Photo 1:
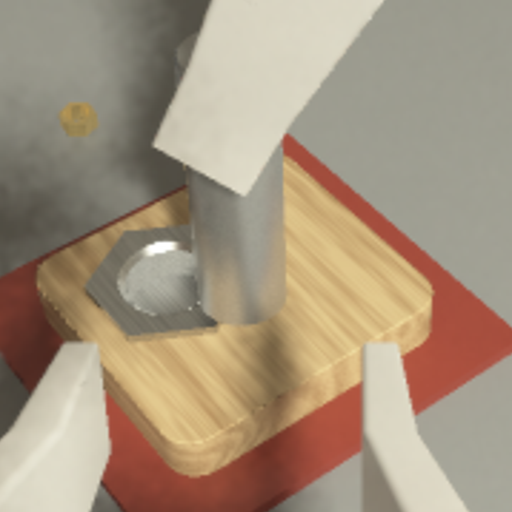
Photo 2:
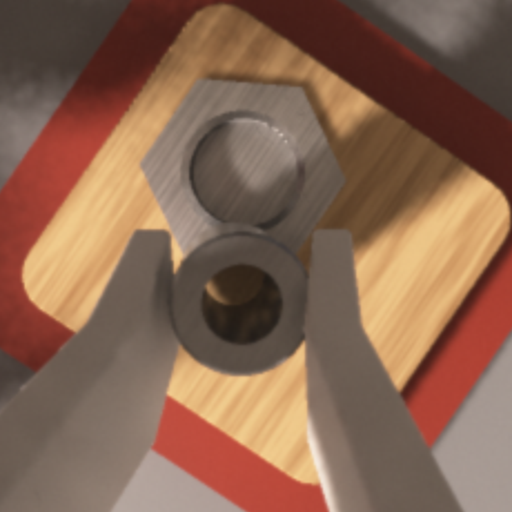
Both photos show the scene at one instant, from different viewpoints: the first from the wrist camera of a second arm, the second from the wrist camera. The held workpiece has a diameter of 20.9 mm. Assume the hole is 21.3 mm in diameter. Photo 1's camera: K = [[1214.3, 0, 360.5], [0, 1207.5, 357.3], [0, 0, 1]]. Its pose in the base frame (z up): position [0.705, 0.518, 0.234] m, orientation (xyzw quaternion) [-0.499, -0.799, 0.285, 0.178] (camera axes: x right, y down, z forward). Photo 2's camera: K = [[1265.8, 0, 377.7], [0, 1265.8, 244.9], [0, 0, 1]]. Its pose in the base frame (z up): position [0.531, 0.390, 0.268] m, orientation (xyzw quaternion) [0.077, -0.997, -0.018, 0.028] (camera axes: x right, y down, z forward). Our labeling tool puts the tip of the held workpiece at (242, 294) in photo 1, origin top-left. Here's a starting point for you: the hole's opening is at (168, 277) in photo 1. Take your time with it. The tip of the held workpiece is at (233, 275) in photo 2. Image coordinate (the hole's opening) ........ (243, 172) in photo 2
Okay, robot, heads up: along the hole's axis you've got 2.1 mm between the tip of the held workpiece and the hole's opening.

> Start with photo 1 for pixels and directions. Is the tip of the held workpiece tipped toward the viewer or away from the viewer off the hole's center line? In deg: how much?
toward, 4.0 deg

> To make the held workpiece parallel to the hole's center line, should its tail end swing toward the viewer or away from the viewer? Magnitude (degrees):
toward, 4.0 deg

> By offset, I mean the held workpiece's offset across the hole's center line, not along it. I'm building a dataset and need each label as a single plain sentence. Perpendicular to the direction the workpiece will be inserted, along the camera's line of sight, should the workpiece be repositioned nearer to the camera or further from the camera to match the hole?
It should be repositioned further from the camera.

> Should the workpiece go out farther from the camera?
Yes

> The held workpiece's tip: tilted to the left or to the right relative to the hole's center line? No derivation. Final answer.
left

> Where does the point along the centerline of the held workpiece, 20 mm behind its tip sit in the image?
(238, 230)

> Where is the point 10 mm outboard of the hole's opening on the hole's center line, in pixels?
(163, 248)

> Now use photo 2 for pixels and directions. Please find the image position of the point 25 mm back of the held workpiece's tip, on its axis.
(236, 284)

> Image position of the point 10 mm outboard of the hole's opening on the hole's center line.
(240, 171)

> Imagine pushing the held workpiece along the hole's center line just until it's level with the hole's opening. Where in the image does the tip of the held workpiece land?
(234, 274)

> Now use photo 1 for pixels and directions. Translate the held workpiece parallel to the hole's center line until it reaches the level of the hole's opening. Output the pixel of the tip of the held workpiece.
(243, 300)

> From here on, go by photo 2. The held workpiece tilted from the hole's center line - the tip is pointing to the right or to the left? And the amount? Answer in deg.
left, 4.6 deg

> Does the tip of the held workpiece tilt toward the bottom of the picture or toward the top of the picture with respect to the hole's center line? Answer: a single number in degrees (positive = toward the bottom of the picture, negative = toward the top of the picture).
0.0
